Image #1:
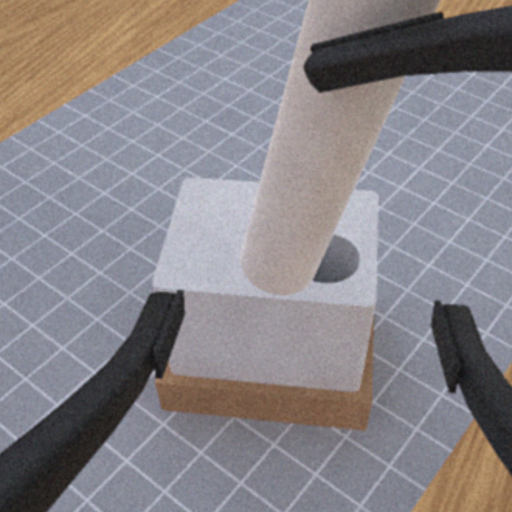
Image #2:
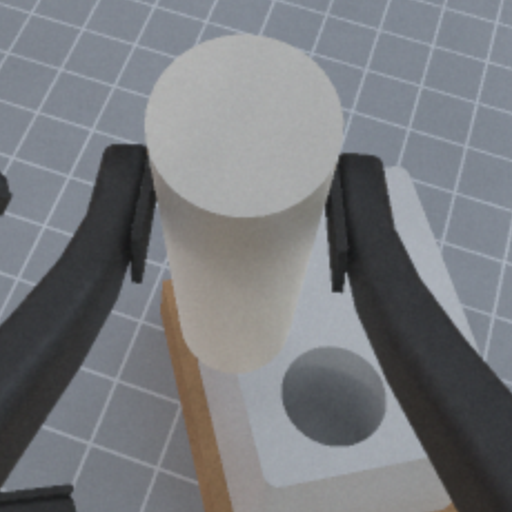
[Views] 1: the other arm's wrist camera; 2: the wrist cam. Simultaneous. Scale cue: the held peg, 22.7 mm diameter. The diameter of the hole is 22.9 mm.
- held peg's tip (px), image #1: (278, 261)
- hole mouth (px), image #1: (325, 257)
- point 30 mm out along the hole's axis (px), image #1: (331, 188)
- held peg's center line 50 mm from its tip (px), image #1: (320, 143)
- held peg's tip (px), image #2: (235, 318)
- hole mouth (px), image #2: (333, 395)
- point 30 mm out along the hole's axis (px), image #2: (360, 337)
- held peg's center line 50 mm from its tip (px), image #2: (238, 253)
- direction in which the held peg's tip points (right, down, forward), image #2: [0.03, 0.36, 0.93]
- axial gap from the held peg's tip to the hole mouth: 17.9 mm
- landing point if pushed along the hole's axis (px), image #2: (227, 353)
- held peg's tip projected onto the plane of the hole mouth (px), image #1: (277, 300)
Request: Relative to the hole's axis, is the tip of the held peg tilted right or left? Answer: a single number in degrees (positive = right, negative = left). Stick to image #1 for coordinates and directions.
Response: -12
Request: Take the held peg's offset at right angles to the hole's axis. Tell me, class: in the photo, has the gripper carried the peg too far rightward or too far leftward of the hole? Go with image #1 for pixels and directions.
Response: It has carried it too far leftward.
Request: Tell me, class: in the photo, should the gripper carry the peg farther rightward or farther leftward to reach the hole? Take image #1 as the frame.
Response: It should carry it farther rightward.
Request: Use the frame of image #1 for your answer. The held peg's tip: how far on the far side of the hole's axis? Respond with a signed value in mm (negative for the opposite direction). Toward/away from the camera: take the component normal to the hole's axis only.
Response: -19.7
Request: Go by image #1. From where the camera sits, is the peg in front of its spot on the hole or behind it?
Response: in front
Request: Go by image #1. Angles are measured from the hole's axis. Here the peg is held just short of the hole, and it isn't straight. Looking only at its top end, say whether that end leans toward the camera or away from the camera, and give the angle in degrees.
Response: Toward the camera, 8°
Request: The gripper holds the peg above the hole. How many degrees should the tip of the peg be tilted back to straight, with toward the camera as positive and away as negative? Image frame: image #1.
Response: +8°
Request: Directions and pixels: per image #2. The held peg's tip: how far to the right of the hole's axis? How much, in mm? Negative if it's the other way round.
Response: -24.5
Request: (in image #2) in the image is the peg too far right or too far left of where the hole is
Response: too far left
